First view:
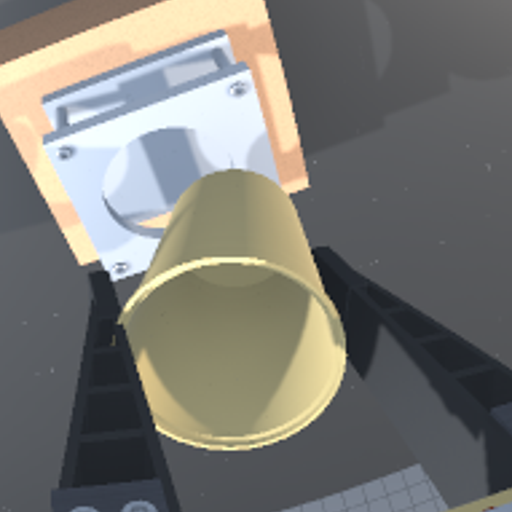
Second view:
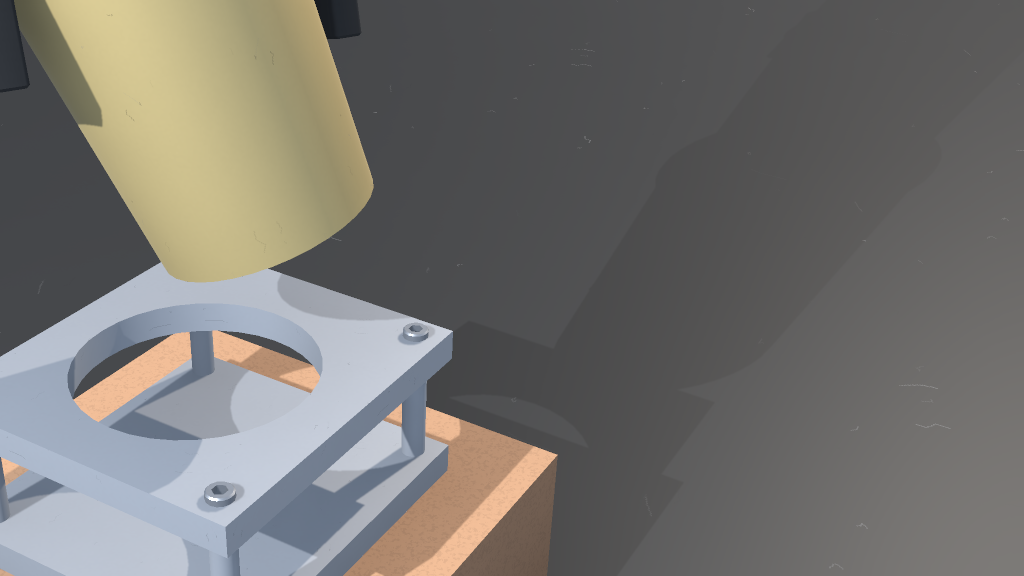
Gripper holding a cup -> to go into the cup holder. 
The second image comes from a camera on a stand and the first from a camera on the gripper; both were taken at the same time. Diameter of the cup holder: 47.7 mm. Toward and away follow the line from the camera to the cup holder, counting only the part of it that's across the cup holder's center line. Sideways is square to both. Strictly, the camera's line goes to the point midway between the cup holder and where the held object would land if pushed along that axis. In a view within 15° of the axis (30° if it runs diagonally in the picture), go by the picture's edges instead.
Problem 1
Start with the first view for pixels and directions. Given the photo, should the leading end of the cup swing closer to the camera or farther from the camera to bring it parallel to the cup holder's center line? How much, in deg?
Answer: 19 deg closer
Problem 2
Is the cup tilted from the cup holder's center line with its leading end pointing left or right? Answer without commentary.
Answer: right
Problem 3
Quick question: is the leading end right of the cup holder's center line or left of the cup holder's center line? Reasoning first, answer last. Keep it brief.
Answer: Leading end at (234, 231), cup holder at (169, 186)
Gap along the axis ≈ 26.4 mm
Pushed straight in, it lands at (216, 183)
Its miss has a component of 45.2 px right
Scale that way ≈ 2.82 px/mm
Offset = 45.2 / 2.82 = 16.0 mm
So: right
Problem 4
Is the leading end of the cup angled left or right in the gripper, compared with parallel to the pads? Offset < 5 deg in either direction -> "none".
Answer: right
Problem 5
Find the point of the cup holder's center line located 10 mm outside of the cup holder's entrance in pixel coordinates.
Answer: (174, 203)
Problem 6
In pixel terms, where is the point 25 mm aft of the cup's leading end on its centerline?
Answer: (233, 267)
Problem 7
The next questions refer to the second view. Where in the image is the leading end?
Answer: (268, 220)
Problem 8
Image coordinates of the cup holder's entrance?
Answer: (197, 366)
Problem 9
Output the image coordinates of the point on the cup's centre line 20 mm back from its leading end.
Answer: (225, 126)
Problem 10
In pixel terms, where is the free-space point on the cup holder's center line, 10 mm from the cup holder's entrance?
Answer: (194, 321)
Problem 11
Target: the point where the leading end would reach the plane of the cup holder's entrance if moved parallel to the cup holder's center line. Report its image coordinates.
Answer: (273, 338)
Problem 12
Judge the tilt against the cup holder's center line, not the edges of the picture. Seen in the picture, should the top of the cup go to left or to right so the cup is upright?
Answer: right
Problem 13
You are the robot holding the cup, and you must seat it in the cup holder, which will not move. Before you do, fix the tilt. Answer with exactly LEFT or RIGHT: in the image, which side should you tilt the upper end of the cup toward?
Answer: RIGHT
